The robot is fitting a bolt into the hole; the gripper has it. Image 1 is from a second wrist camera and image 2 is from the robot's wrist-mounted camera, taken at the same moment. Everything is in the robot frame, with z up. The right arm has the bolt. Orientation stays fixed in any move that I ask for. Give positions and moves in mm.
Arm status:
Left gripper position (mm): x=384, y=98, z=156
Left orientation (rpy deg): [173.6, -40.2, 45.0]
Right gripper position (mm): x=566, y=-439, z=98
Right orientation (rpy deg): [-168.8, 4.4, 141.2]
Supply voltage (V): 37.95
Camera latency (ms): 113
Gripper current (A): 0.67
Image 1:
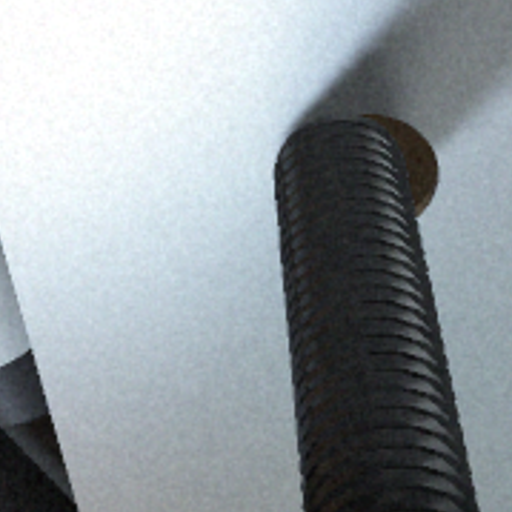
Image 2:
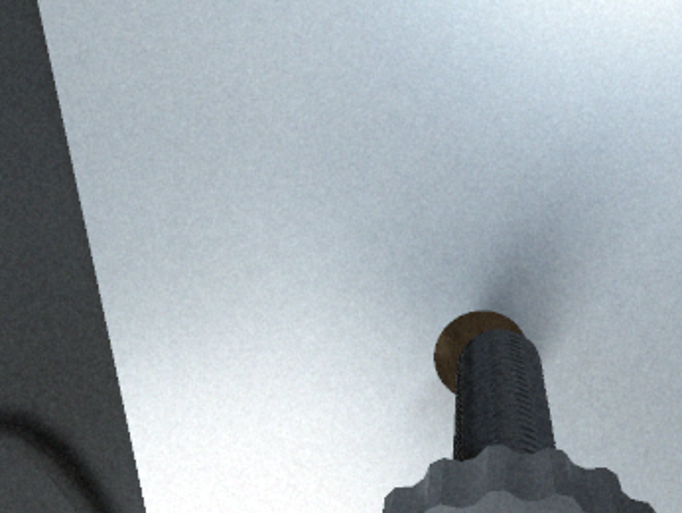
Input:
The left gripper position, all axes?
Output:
x=384, y=98, z=156
